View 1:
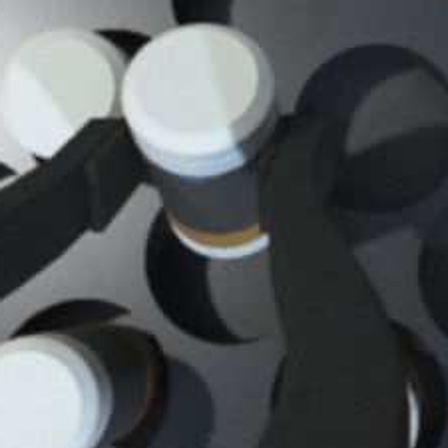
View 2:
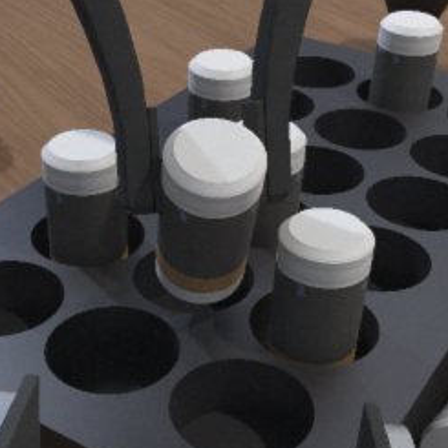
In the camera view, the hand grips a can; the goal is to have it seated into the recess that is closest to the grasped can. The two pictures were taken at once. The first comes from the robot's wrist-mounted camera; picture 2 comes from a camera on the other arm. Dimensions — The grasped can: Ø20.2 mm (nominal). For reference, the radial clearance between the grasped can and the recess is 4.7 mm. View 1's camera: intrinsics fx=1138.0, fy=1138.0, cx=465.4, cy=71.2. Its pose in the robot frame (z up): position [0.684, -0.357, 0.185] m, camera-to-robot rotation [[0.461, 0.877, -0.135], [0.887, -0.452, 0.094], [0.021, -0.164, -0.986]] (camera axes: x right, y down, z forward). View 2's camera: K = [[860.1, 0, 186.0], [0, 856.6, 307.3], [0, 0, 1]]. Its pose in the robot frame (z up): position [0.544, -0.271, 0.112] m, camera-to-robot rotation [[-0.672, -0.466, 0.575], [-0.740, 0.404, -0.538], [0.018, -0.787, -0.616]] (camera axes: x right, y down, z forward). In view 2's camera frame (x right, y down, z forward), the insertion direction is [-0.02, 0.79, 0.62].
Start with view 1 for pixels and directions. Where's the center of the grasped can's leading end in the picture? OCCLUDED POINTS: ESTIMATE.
(232, 203)
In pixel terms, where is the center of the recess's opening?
(232, 255)
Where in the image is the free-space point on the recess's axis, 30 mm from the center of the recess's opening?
(194, 254)
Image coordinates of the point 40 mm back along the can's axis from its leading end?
(197, 84)
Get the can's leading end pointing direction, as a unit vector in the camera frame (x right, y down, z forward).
[-0.06, 0.50, 0.87]
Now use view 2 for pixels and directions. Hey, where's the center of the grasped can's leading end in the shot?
(199, 271)
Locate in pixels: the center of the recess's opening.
(193, 275)
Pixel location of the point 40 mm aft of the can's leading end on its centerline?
(215, 154)
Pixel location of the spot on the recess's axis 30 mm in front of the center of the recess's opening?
(196, 166)
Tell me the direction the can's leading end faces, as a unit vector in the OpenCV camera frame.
[-0.07, 0.52, 0.85]
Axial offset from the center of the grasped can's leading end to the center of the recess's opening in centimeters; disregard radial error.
0.7 cm
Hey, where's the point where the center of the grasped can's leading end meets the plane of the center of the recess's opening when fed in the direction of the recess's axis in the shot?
(198, 296)
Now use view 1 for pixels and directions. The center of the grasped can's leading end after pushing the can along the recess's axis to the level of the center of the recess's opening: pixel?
(240, 206)
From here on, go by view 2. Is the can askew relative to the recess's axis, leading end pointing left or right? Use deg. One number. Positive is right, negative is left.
-3
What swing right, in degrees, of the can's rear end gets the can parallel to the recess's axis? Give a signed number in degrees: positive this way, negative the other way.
-3
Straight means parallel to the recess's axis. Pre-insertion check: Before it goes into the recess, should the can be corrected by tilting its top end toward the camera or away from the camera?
Its top end should be tilted 20° away from the camera.
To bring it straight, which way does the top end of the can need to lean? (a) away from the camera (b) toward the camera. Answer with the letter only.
a
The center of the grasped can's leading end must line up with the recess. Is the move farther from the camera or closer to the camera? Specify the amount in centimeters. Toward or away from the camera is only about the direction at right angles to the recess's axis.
farther, 0.8 cm
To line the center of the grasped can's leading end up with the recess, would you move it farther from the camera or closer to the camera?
farther
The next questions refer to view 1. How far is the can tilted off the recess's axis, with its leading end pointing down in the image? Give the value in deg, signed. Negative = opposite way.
20
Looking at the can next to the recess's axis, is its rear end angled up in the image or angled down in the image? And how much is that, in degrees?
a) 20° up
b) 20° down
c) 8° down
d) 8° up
a
